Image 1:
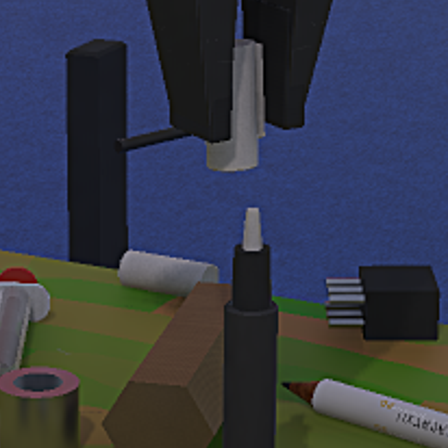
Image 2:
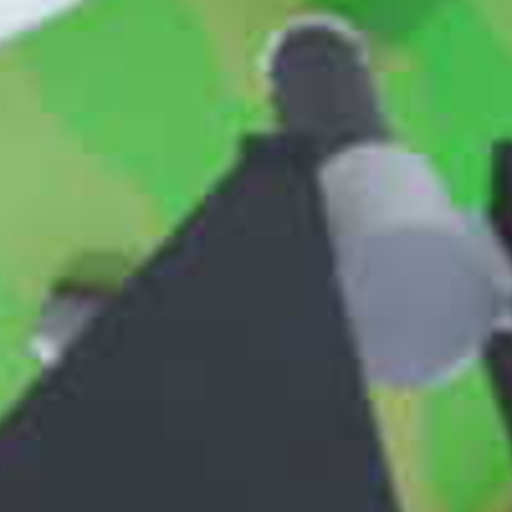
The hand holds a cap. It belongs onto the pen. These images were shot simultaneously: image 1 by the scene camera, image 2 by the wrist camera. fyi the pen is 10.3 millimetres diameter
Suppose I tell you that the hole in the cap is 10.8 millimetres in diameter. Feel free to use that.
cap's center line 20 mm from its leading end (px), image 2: (395, 267)
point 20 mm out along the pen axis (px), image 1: (254, 134)
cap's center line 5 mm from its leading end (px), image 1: (231, 147)
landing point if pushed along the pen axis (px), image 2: (366, 182)
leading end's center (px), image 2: (374, 211)
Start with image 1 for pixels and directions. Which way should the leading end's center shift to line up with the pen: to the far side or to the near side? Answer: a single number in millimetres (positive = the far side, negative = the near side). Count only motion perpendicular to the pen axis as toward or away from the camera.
-7.5
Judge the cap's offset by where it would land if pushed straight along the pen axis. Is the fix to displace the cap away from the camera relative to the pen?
No
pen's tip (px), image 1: (252, 209)
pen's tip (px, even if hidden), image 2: (364, 272)
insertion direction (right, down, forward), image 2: [0.00, -0.25, 0.97]
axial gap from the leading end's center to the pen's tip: 9.3 mm
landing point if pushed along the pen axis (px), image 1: (231, 200)
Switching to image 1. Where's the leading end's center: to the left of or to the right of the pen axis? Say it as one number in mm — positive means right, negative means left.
-5.3
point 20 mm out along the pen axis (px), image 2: (382, 348)
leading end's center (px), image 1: (232, 166)
